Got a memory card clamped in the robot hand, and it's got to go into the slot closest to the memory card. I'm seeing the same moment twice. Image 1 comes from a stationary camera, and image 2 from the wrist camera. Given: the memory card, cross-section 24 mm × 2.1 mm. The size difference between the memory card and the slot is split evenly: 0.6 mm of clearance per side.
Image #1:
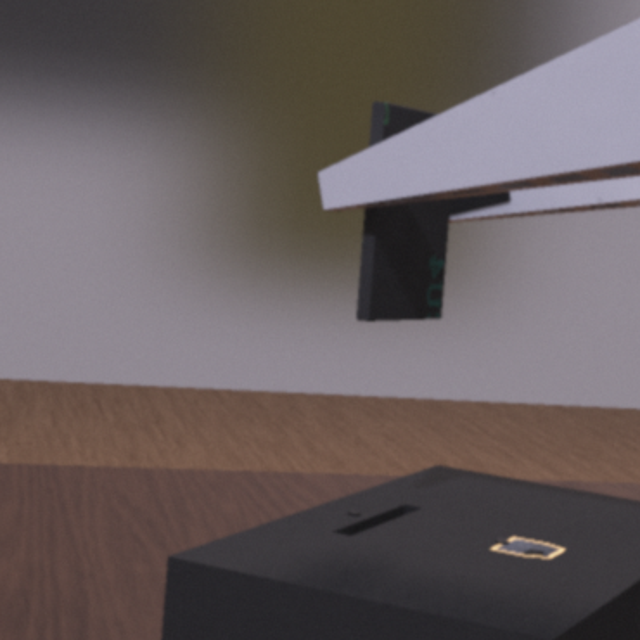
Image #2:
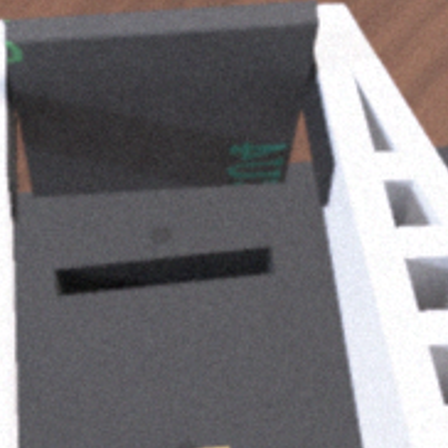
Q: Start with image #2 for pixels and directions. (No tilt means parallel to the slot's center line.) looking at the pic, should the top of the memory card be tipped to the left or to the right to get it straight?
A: left
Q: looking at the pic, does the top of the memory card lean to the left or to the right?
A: right
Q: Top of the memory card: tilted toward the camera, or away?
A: Away
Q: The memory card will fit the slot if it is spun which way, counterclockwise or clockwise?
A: counterclockwise
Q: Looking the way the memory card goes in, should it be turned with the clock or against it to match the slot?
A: Against it
